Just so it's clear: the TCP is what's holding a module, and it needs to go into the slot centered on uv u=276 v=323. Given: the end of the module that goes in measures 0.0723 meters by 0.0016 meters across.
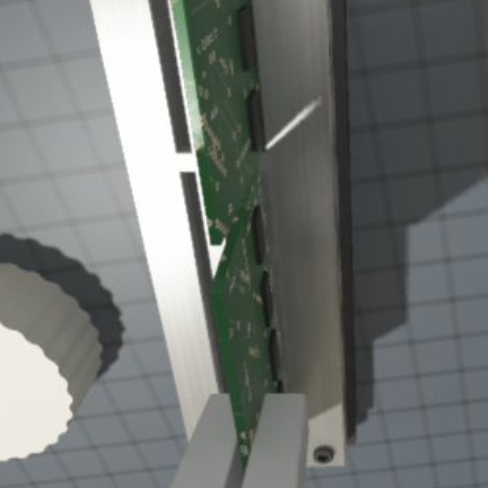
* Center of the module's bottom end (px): (274, 316)
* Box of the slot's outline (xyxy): [254, 175, 293, 436]
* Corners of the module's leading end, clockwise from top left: (251, 172), (260, 171), (291, 427), (285, 428)
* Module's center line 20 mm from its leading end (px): (263, 382)
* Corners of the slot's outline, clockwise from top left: (254, 175), (267, 175), (293, 436), (283, 436)
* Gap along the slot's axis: 1.2 mm
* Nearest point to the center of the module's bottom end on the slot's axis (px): (275, 326)
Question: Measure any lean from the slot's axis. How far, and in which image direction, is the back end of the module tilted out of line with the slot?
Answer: 3° to the right
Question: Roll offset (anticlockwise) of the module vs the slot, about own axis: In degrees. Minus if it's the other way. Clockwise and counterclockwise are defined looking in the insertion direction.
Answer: 1
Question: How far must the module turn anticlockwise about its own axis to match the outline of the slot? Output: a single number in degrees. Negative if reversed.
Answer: -1
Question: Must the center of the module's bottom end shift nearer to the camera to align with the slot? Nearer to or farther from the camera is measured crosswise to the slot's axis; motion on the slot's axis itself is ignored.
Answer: No
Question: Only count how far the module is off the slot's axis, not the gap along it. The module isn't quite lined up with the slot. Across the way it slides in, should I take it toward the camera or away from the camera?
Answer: away
